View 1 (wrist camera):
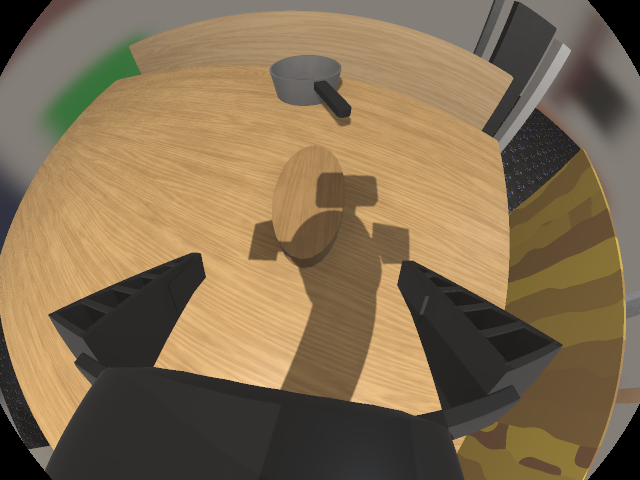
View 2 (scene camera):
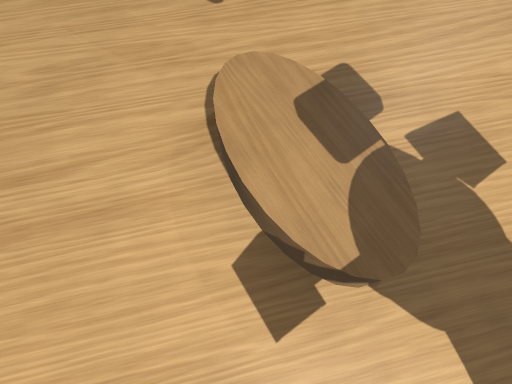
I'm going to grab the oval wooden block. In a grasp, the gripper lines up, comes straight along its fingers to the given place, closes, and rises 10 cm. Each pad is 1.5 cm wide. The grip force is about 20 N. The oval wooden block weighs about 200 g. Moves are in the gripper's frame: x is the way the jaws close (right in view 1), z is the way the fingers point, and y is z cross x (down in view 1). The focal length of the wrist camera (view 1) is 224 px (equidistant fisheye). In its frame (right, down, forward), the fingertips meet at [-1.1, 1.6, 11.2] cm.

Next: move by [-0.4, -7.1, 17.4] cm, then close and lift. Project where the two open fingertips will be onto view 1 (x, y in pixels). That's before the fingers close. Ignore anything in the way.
[266, 141] and [355, 143]

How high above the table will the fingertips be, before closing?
5.8 cm

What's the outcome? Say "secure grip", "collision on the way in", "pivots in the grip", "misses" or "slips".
misses
